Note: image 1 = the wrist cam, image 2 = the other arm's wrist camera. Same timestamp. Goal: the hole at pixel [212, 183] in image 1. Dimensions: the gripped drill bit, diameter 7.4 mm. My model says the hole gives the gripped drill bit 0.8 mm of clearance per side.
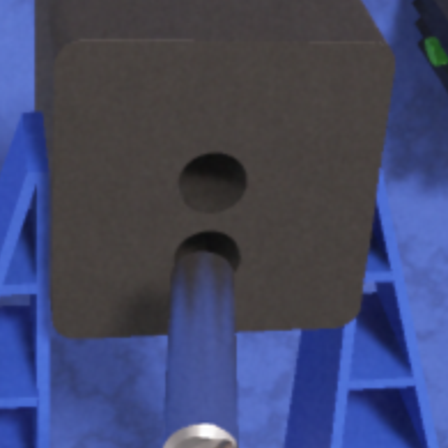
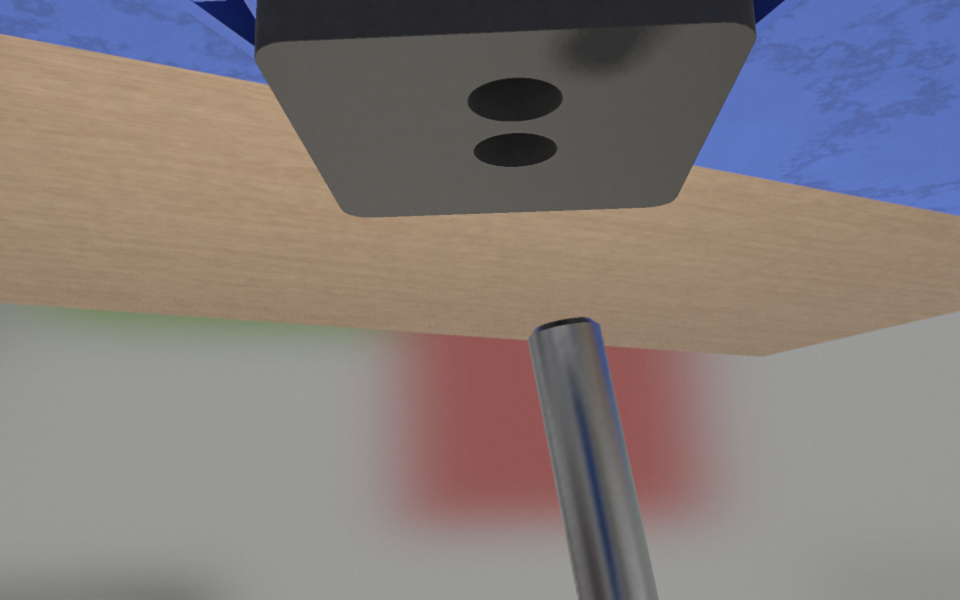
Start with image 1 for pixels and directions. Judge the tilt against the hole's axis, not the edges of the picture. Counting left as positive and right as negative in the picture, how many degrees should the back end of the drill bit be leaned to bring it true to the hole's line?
-8.2°

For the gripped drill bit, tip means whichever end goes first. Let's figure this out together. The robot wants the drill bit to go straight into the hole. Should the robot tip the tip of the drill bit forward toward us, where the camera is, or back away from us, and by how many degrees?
Forward toward us, 2.5 degrees.

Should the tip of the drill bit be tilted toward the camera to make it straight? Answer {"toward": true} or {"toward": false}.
{"toward": true}

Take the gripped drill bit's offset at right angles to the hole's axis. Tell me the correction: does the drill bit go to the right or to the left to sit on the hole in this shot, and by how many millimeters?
To the right, 4.2 millimeters
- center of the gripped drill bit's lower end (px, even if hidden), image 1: (202, 275)
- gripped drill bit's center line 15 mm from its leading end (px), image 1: (201, 353)
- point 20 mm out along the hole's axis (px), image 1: (238, 271)
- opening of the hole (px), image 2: (515, 150)
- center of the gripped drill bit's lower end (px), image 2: (562, 325)
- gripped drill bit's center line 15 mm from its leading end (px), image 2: (592, 475)
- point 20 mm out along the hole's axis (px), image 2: (521, 334)
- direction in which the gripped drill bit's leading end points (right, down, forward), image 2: [-0.17, -0.96, 0.24]
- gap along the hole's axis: 19.3 mm
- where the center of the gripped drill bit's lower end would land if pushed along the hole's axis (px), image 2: (554, 146)
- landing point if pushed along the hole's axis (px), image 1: (180, 189)
